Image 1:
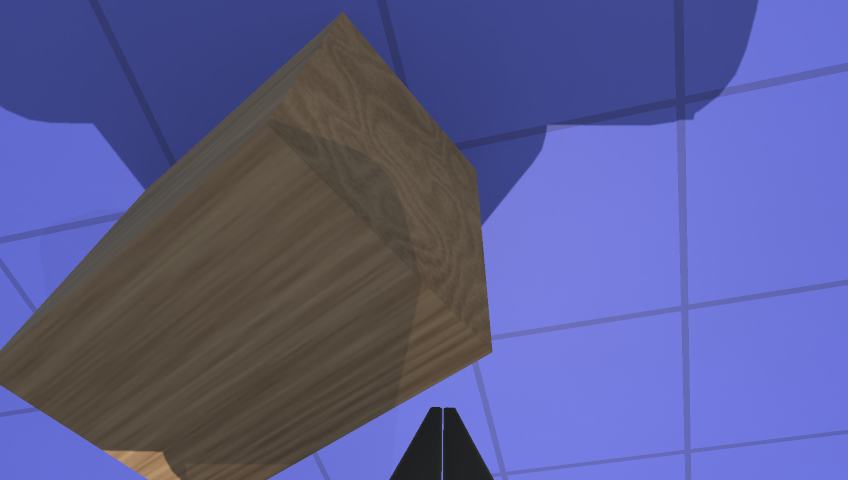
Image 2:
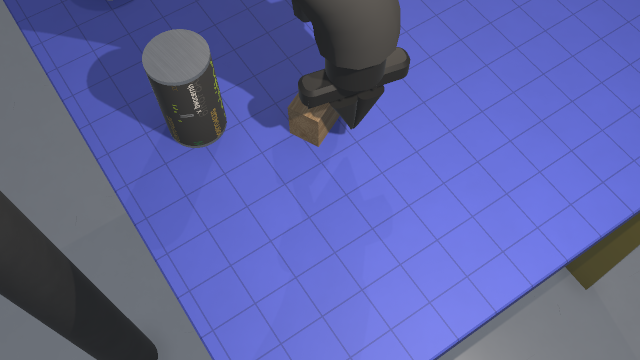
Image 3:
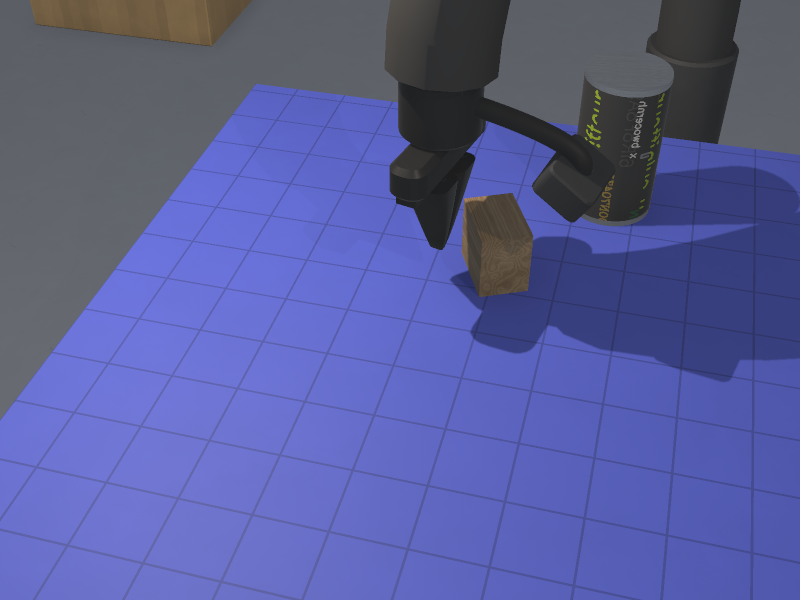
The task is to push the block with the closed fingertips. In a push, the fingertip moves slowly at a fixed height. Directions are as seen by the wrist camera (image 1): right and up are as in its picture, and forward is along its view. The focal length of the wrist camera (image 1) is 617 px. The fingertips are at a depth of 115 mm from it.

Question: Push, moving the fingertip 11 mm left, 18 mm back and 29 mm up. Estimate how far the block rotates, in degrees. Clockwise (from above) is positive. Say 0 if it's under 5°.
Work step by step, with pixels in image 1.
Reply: The push goes from [442, 422] to [377, 270].
In image 1, it goes mostly up.
The center of mass is at [276, 251]. Projected to the push's height, it's at [271, 262].
The push's line passes right of the center of mass.
Pushing up, right of the center of mass, turns it counterclockwise.
Answer: -30
